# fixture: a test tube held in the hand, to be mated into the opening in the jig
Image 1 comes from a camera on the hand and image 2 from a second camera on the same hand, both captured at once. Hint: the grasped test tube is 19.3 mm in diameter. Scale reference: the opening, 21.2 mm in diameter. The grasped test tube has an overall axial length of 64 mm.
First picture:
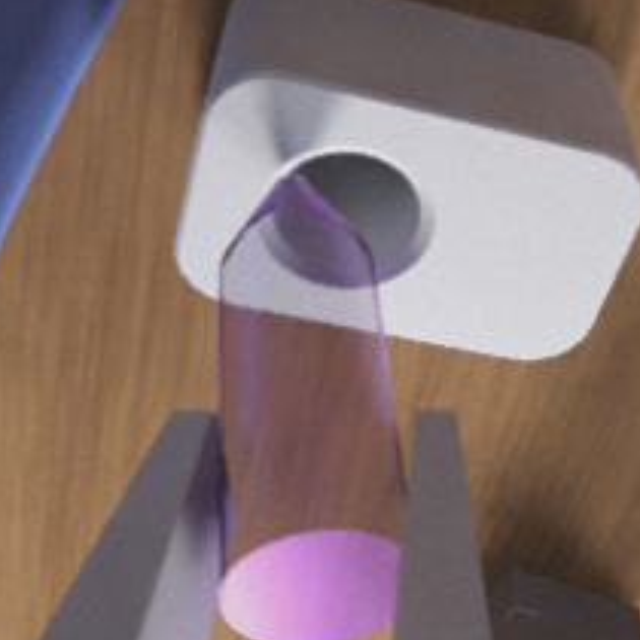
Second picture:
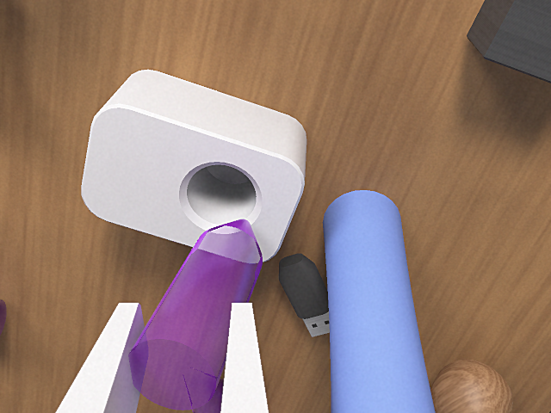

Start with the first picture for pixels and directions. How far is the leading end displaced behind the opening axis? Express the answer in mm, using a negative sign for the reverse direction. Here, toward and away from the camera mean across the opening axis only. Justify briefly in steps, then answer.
The first picture: leading end at [290, 187], opening at [346, 220]
The second picture: leading end at [243, 225], opening at [220, 199]
Let g be the gap along the axis, d the offset away from the first picture's camera, and s the offset to the right in the first picture
s ≈ -8.1 mm
In the first picture it looks -4.0 mm out along the axis: 0.6 g + 0.8 d + 0.03 s = -4.0
In the second picture it looks 5.8 mm out along the axis: 0.53 g - 0.84 d + 0.11 s = 5.8
Solving: g = 2.4 mm, d = -6.5 mm
Answer: -6.5

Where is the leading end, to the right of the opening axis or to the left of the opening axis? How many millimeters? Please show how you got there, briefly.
Leading end at [290, 187], opening at [346, 220]
Gap along the axis ≈ 2.3 mm
Pushed straight in, it lands at [292, 178]
Its miss has a component of 58.6 px to the left
Scale that way ≈ 7.23 px/mm
Offset = 58.6 / 7.23 = 8.1 mm
Answer: Left, 8.1 mm

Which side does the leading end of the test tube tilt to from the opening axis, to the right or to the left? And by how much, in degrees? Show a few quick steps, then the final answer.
Leading end at [290, 187]
50 mm back along its center line: [312, 480]
If it were straight, that would be at [253, 465]
The difference has a component of 60.8 px to the right
At about 9.72 px/mm, that's 60.8 / 9.72 = 6.3 mm
Its rear end leans asin(6.3 / 50) = 7° that way, so its leading end points to the left
Answer: Left, 7 degrees

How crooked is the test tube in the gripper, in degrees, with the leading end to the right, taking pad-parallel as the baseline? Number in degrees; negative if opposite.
-11

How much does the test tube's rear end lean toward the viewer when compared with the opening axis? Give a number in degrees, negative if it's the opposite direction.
-3

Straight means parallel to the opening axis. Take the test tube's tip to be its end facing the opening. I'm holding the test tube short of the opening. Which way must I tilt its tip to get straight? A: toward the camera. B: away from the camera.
B

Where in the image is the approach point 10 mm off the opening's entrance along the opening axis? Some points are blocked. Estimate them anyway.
[343, 264]

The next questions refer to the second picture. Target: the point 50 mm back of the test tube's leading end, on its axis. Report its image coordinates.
[191, 333]

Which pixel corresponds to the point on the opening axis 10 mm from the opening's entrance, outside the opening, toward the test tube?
[215, 217]

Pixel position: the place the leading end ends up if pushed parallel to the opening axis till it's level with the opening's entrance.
[244, 221]

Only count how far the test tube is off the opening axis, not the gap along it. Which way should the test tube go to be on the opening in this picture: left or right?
left

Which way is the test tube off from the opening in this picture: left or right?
right
